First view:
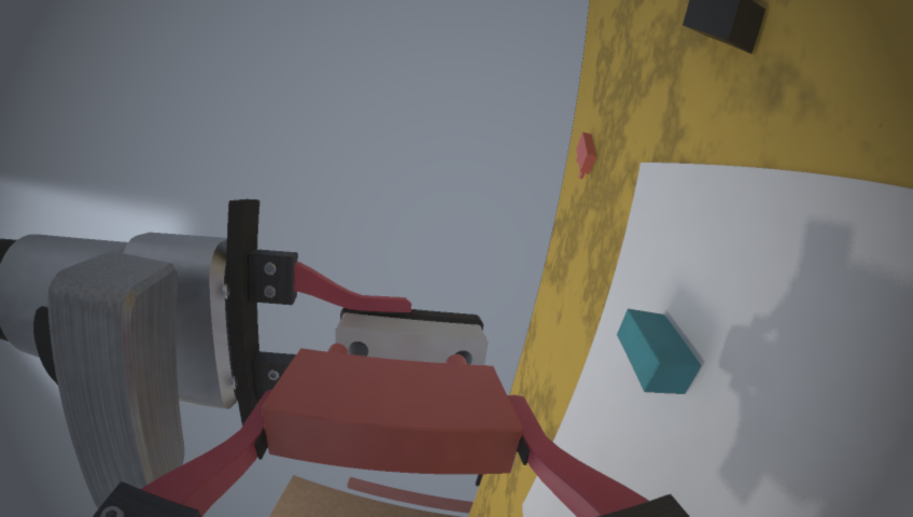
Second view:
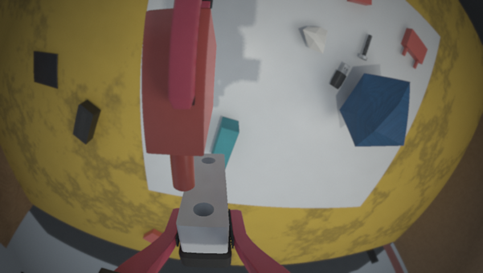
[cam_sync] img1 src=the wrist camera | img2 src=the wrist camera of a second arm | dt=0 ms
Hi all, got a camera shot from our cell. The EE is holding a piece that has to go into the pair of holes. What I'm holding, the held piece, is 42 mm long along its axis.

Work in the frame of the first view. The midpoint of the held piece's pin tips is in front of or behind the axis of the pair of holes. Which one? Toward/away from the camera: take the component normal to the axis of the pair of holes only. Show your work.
The first view: leading end at (397, 358), pair of holes at (410, 355)
The second view: leading end at (192, 157), pair of holes at (206, 180)
Let g be the gap along the axis, d the offset away from the first view's camera, and s the offset to the right in the first view
s ≈ -4.3 mm
In the first view it looks 0.8 mm out along the axis: 0.43 g + 0.9 d + 0.04 s = 0.8
In the second view it looks 8.0 mm out along the axis: 0.84 g - 0.02 d + 0.55 s = 8.0
Solving: g = 12.2 mm, d = -4.8 mm
=> In front
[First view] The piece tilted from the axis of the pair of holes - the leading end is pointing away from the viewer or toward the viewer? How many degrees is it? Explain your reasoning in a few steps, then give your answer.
If it were straight, the piece would be seen about 26° from end-on
It's seen about 26° from end-on
Its rear end leans 26 - 26 = 0°
=> 0°
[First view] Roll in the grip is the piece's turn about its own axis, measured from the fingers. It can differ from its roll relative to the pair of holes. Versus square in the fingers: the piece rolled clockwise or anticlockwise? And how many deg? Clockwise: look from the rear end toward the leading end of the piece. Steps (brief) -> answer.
Across its leading end, its midline runs from (329, 350) to (465, 363)
Square in the fingers, that would run from (329, 355) to (465, 358)
So it's rolled about 5° clockwise
=> 5° clockwise
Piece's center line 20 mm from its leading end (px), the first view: (394, 392)
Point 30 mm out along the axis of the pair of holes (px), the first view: (410, 404)
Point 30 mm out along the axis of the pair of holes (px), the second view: (206, 106)
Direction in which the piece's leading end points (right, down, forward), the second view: [-0.08, 0.94, 0.33]
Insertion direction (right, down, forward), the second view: [-0.07, 0.94, 0.33]
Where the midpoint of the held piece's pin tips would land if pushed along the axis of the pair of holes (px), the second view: (193, 185)
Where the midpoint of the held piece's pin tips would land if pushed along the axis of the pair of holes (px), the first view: (398, 342)
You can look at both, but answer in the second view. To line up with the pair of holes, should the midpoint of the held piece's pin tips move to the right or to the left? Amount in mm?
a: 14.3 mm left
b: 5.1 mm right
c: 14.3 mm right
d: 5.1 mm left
b
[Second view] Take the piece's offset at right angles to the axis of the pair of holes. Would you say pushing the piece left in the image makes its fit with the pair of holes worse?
Yes
